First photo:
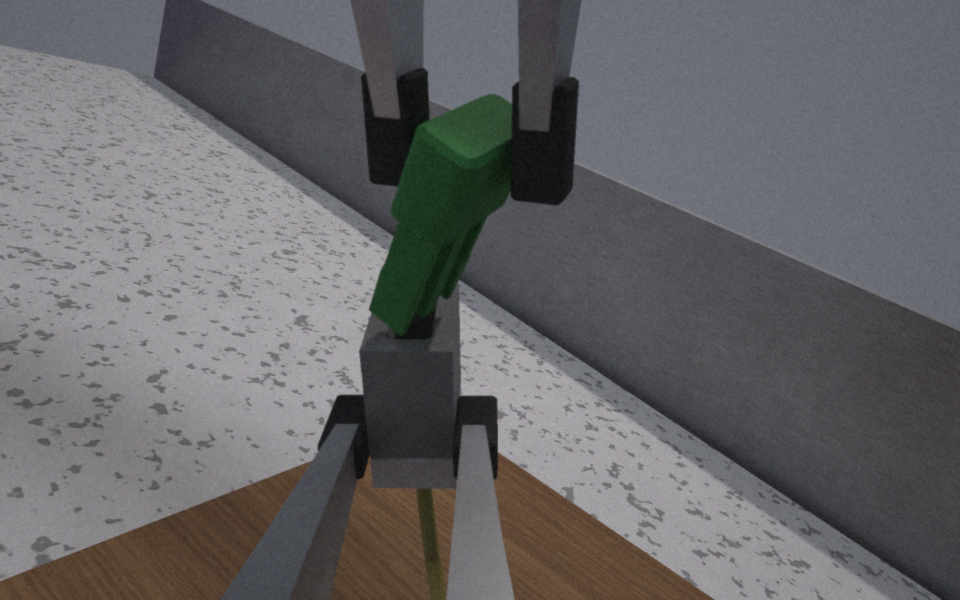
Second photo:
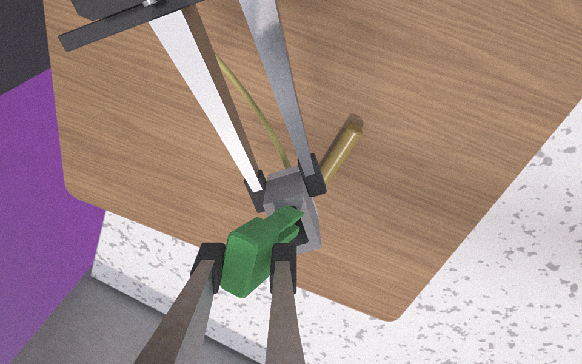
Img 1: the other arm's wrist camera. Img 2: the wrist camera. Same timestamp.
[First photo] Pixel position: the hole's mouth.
(413, 314)
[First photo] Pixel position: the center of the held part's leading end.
(411, 302)
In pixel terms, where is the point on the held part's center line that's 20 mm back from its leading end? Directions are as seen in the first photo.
(443, 223)
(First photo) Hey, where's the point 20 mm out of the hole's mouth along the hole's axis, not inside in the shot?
(407, 216)
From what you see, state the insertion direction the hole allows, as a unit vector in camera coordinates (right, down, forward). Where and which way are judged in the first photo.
[0.00, 0.88, 0.47]
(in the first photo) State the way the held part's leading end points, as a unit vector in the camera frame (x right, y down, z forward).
[-0.33, 0.66, 0.67]
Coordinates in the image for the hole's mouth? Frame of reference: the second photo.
(292, 227)
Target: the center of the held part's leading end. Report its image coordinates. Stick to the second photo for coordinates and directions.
(290, 226)
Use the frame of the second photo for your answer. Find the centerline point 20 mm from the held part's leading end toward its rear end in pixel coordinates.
(266, 244)
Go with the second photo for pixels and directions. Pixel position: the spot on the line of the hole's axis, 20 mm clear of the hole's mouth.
(292, 254)
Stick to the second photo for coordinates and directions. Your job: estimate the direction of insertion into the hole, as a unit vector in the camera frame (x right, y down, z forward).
[0.01, -0.40, 0.92]
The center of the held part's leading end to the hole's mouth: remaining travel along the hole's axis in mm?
4.0 mm
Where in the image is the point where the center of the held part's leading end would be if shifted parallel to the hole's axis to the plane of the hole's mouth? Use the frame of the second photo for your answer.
(290, 221)
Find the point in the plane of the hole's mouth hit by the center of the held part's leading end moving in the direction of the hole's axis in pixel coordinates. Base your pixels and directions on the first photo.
(412, 321)
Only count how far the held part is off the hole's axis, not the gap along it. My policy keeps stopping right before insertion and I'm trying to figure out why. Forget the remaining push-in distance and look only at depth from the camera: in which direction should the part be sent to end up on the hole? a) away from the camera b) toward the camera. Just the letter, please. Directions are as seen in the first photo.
a
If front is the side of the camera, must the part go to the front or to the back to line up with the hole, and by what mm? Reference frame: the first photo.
To the back, 2.6 mm.
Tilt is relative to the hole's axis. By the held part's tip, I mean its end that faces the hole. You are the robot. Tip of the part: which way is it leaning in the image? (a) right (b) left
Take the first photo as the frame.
b
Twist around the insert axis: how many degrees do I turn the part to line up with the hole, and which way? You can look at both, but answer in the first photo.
31°, counterclockwise
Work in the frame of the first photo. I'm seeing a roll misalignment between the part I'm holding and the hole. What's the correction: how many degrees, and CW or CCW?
31° CCW
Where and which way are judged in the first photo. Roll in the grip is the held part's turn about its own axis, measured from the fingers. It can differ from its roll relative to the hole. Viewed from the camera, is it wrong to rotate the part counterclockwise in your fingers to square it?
No
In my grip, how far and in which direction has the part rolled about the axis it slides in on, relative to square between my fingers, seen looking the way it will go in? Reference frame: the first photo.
14° clockwise
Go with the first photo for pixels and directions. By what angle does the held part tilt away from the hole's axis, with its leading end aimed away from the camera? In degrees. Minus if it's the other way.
19
